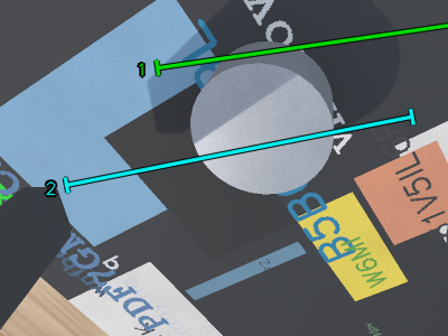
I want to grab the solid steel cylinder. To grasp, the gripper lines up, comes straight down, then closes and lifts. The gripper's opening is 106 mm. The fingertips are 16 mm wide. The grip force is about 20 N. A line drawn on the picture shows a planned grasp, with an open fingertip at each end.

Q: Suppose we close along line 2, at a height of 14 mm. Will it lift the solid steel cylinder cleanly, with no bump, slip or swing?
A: Yes
